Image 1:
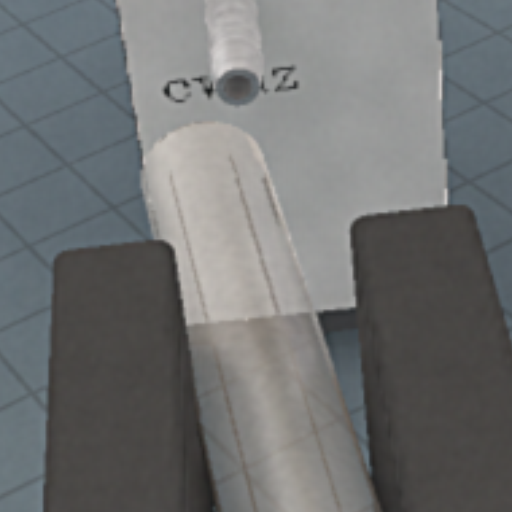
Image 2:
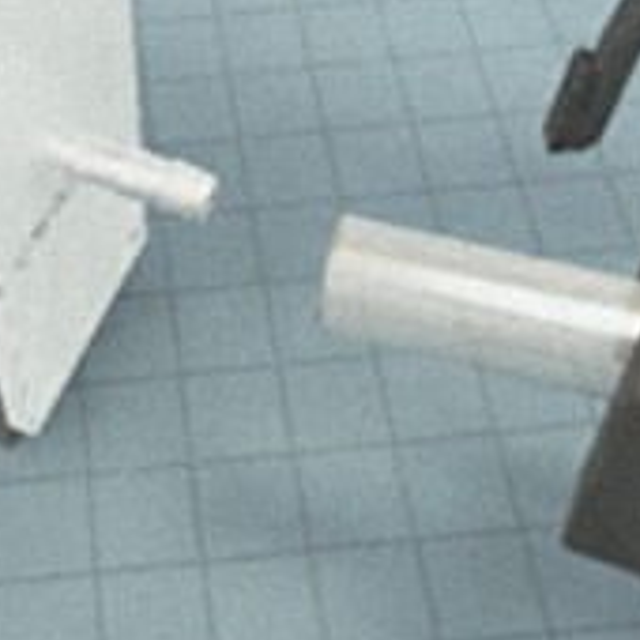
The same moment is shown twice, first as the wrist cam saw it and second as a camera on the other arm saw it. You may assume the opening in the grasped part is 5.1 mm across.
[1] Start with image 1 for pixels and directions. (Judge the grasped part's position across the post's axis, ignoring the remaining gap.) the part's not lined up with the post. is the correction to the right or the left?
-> to the right

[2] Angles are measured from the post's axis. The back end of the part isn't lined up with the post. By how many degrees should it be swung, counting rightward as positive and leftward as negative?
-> -7°
